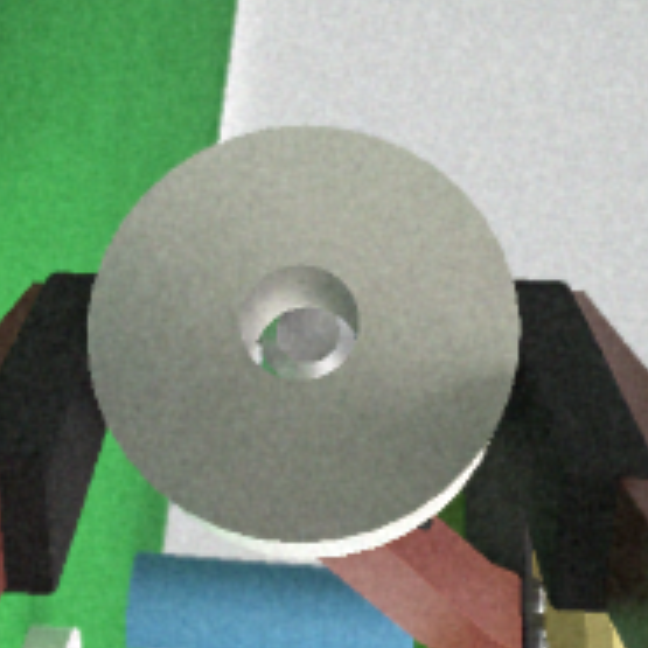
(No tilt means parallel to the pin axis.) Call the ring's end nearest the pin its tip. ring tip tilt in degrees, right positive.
3

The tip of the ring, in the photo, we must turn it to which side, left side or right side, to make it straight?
left

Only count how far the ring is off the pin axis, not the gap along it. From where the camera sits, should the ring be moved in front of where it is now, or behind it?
behind

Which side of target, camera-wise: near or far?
Near.

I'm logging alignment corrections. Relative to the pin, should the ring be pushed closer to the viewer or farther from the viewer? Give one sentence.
It should be pushed farther from the viewer.
